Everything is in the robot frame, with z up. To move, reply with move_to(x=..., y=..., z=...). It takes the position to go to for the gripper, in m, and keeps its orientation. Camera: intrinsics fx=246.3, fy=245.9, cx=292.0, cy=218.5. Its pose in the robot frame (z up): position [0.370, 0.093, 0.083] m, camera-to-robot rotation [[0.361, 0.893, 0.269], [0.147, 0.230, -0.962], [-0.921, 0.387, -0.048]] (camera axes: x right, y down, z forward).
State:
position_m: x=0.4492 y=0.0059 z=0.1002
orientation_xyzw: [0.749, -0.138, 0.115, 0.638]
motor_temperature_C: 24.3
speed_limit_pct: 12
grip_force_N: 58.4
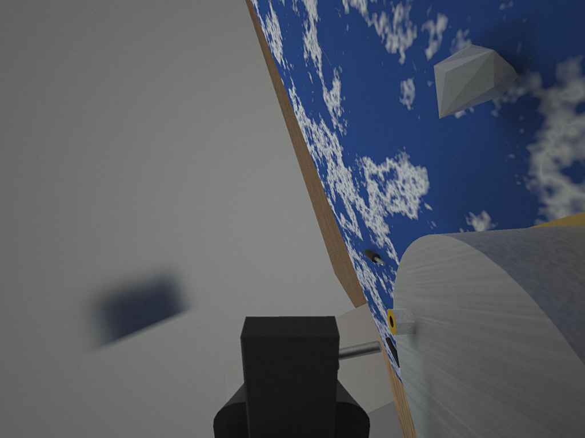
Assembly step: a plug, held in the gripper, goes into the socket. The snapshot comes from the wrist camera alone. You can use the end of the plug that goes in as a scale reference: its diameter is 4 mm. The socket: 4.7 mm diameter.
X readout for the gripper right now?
0.4492 m
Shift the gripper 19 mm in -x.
move_to(x=0.4302, y=0.0059, z=0.1002)
